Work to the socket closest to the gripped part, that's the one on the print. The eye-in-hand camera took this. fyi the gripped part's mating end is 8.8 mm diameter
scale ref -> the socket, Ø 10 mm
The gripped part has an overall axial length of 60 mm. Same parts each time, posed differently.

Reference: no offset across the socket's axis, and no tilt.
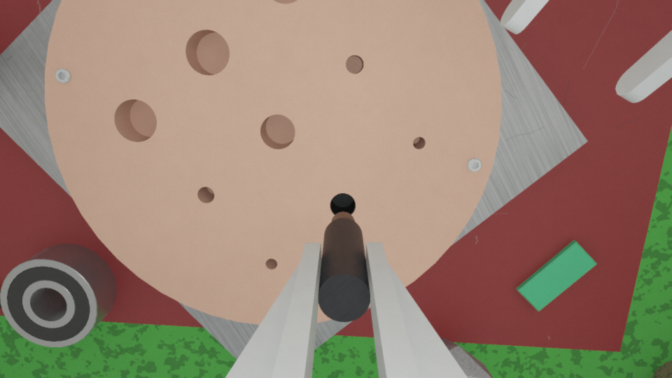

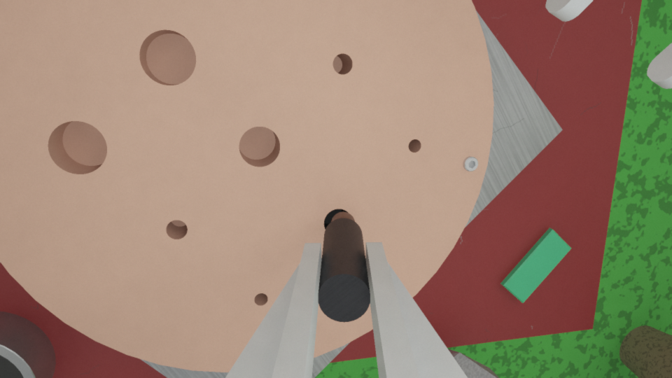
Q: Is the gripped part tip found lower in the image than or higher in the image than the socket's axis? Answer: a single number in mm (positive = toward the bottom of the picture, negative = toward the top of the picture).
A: -0.2
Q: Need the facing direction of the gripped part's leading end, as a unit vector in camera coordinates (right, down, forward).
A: [0.01, -0.24, 0.97]
